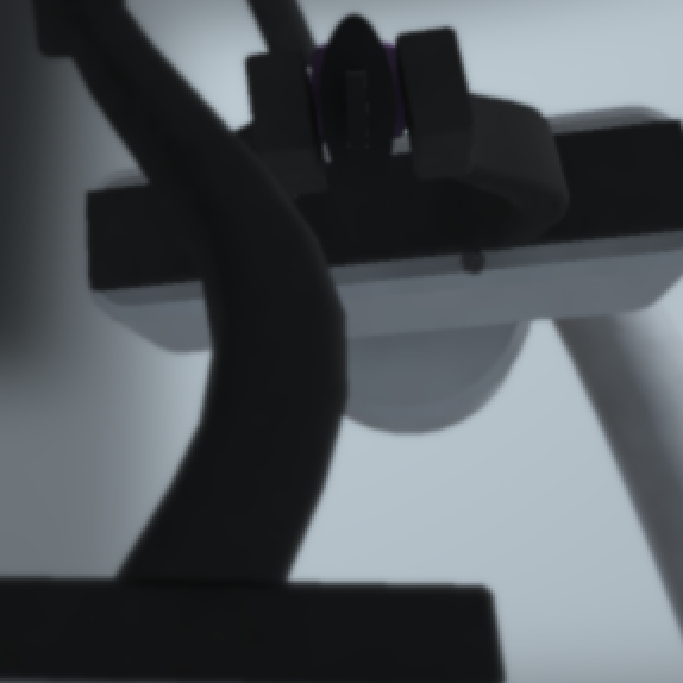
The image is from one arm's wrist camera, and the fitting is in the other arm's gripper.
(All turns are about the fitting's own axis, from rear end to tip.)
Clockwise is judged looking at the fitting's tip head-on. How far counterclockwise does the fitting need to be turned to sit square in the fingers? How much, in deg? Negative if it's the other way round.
7
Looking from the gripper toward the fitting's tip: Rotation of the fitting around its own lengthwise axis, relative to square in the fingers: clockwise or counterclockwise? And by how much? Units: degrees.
Counterclockwise, 7°
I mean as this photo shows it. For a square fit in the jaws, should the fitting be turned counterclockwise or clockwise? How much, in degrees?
Counterclockwise, 7°
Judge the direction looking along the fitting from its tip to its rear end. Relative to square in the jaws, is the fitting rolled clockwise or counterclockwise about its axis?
Clockwise
